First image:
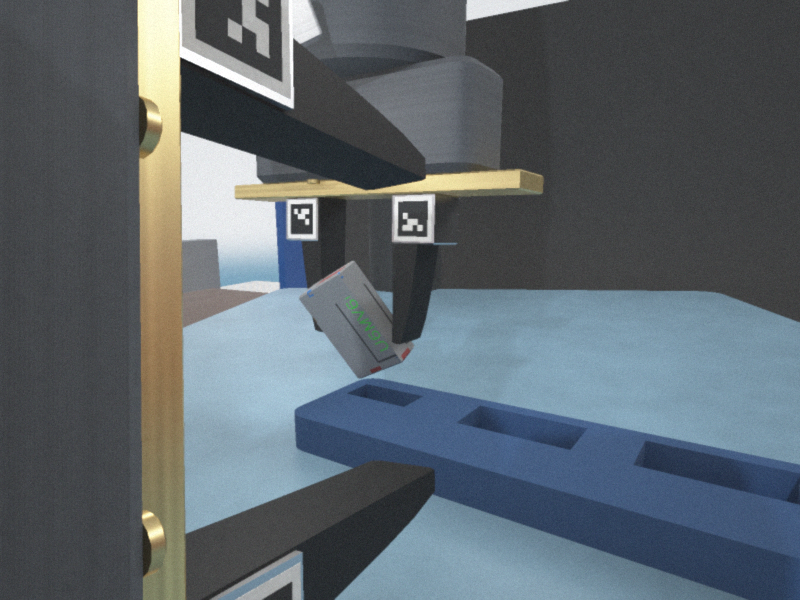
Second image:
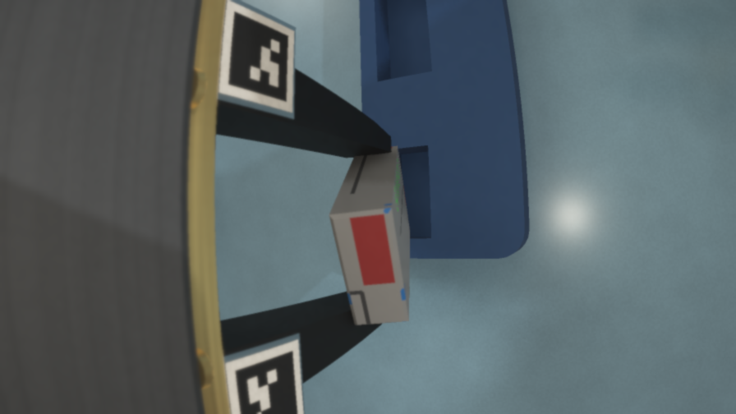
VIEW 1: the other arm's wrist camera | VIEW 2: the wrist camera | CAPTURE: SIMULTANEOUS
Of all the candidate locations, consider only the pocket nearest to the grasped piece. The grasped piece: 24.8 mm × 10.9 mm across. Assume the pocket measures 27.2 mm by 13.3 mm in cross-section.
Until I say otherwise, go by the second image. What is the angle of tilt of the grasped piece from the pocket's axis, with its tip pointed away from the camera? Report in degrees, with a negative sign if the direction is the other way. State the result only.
26
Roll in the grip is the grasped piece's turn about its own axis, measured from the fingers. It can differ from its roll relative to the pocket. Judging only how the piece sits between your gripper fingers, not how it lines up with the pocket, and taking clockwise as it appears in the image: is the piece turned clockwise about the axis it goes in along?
No
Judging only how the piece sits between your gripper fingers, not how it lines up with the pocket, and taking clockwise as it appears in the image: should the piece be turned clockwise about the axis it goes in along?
Yes
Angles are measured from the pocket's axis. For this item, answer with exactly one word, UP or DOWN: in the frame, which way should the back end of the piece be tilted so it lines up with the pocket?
UP
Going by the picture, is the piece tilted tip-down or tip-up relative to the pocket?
tip-up
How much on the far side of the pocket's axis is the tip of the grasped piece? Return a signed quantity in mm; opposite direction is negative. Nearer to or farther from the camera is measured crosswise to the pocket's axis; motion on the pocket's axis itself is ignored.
2
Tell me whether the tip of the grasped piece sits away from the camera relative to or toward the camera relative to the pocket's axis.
away
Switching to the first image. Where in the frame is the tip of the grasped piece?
(386, 363)
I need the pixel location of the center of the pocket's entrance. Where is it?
(384, 394)
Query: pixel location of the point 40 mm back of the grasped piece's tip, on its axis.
(325, 280)
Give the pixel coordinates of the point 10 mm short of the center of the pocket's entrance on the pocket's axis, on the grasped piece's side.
(383, 370)
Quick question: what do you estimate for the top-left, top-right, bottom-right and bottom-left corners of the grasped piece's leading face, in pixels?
(372, 364), (413, 348), (402, 362), (361, 378)
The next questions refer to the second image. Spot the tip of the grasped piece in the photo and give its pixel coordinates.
(384, 191)
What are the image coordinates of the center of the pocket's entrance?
(408, 192)
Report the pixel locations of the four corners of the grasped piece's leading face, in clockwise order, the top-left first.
(359, 152), (395, 148), (407, 227), (373, 231)
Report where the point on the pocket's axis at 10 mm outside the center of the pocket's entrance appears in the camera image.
(394, 190)
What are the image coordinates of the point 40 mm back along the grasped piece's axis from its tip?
(371, 272)
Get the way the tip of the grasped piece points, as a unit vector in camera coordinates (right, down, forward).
[0.09, -0.41, 0.91]
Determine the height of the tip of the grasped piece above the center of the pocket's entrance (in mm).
12 mm
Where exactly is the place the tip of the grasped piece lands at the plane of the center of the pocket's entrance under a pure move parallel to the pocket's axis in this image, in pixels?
(402, 193)
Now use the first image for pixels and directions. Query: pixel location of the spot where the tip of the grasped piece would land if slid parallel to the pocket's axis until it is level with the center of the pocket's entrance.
(387, 393)
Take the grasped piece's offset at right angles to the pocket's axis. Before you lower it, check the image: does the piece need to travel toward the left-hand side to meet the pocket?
Yes
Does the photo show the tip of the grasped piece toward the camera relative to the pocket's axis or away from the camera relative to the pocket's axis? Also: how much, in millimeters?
away, 2 mm
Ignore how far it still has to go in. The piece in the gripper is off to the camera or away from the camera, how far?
Away from the camera, 2 mm.
